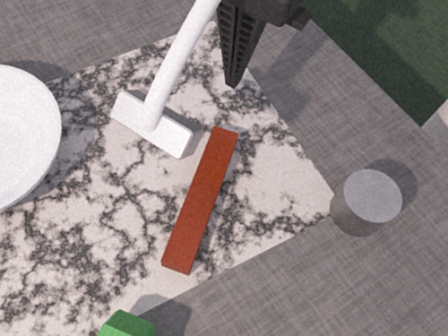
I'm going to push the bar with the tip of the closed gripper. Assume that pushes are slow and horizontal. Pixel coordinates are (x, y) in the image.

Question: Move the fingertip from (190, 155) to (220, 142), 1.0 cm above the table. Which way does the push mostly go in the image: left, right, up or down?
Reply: right

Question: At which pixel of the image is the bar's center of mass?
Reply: (202, 196)

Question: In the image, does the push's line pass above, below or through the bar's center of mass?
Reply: Above it

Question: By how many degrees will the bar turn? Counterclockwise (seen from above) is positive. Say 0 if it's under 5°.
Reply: -11
